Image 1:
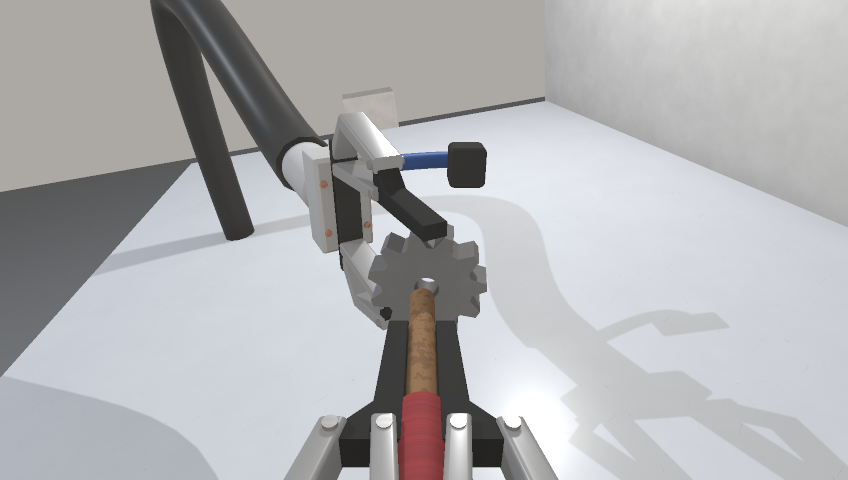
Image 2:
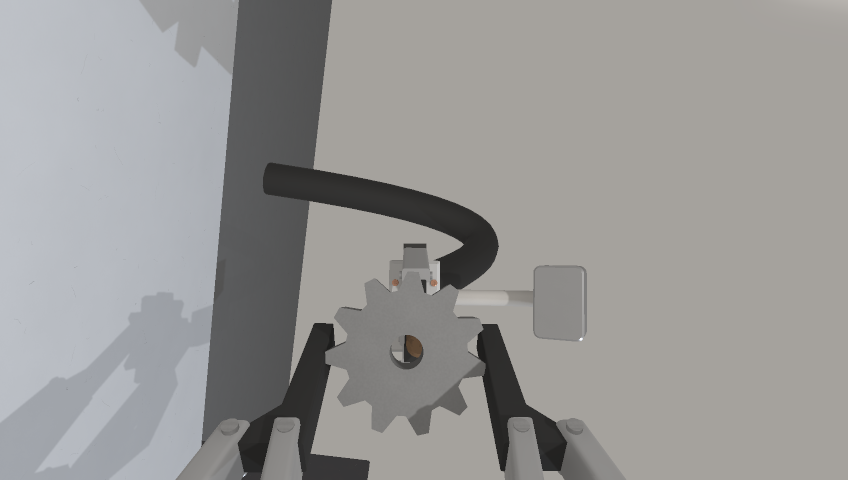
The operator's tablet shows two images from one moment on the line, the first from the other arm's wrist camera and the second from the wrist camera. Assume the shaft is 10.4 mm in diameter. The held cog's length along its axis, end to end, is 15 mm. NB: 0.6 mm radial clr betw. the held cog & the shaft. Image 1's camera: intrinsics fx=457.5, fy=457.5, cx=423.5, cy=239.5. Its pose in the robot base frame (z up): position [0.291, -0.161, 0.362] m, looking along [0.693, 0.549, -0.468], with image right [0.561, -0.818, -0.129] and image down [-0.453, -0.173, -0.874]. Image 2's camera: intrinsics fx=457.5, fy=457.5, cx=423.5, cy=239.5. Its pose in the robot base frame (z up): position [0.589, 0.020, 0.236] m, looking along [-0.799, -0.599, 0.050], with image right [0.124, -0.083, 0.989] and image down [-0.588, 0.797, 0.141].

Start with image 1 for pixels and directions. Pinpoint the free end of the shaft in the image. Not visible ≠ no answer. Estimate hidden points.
[422, 296]
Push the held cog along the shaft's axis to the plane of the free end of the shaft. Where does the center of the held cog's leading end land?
[426, 305]
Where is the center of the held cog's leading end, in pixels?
[426, 288]
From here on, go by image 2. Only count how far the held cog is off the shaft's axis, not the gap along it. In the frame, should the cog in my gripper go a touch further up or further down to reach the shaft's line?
down
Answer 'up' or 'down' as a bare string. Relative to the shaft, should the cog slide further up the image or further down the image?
down
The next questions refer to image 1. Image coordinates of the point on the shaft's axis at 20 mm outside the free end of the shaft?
[422, 272]
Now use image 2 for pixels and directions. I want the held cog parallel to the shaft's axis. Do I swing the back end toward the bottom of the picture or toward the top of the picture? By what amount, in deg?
5 deg down
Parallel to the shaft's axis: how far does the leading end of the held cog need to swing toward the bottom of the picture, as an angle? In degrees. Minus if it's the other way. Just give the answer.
-5
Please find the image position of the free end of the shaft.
[419, 345]
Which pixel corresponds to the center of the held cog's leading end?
[406, 347]
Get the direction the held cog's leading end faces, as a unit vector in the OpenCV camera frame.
[-0.03, 0.13, 0.99]
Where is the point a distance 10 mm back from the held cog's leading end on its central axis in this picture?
[406, 350]
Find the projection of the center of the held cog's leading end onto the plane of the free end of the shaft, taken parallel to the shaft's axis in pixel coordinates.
[406, 340]
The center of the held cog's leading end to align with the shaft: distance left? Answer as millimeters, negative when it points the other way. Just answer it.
-5
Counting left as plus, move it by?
-5 mm
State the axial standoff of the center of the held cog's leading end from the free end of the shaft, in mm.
13
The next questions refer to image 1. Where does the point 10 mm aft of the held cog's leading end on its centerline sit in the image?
[428, 277]
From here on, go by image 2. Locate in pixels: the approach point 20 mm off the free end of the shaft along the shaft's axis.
[420, 356]
